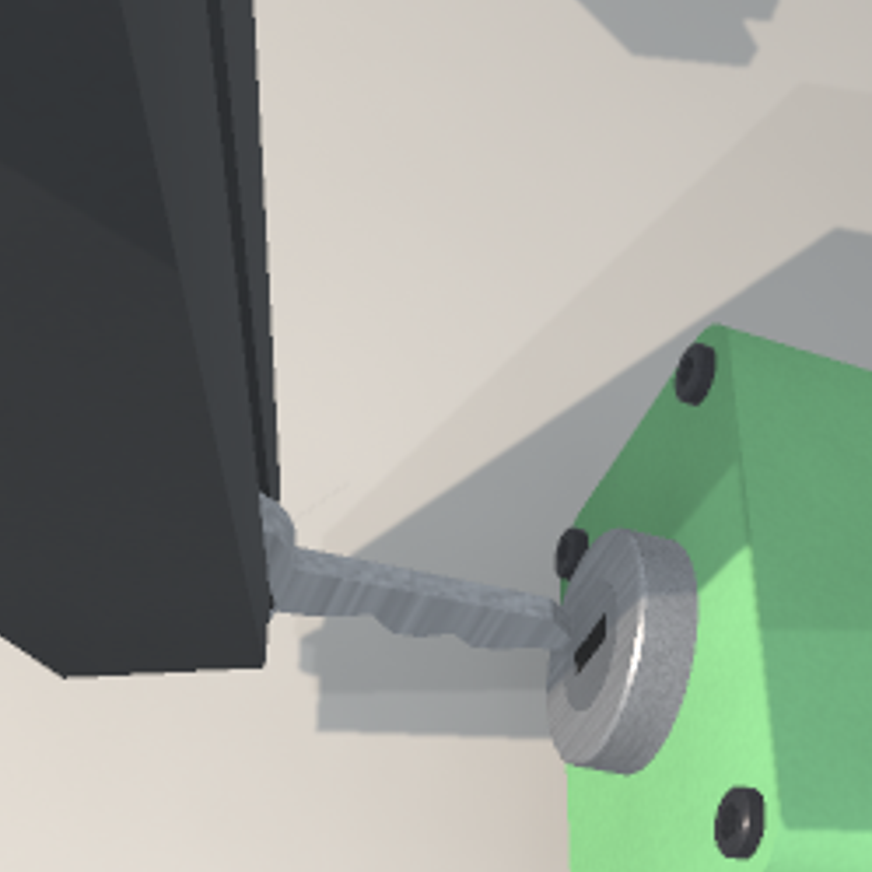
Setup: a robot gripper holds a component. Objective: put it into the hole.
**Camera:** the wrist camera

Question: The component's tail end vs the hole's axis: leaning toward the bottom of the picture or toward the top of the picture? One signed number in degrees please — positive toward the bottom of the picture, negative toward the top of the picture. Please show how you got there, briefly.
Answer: Leading end at (566, 633)
20 mm back along its center line: (365, 595)
If it were straight, that would be at (365, 591)
The difference has a component of 3.4 px toward the bottom of the picture
At about 10.88 px/mm, that's 3.4 / 10.88 = 0.3 mm
Its tail end leans asin(0.3 / 20) = 1° that way, so its leading end points toward the top of the picture
Answer: 1

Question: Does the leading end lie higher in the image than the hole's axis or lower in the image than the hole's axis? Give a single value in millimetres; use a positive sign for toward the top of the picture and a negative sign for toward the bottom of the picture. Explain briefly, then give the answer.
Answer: Leading end at (566, 633), hole at (590, 645)
Gap along the axis ≈ 2.4 mm
Pushed straight in, it lands at (588, 638)
Its miss has a component of 6.7 px toward the top of the picture
Scale that way ≈ 10.27 px/mm
Offset = 6.7 / 10.27 = 0.7 mm
Answer: 0.7

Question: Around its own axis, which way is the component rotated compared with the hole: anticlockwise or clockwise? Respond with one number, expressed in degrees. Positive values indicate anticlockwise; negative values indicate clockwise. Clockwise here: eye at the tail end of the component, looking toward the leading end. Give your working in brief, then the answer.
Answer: Across its leading end, its midline runs from (565, 623) to (567, 644)
Matched to the hole, that would run from (565, 623) to (567, 644)
So it's rolled about 0°
Answer: 0

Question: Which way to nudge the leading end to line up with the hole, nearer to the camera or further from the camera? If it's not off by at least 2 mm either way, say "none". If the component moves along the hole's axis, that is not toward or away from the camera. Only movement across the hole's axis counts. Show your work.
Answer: Leading end at (566, 633), hole at (590, 645)
Gap along the axis ≈ 2.4 mm
Pushed straight in, it lands at (588, 638)
Its miss has a component of 2.9 px further from the camera
Scale that way ≈ 3.59 px/mm
Offset = 2.9 / 3.59 = 0.8 mm
Answer: none
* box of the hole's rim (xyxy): [574, 612, 606, 678]
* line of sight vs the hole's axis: 70°
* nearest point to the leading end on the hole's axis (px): (567, 641)
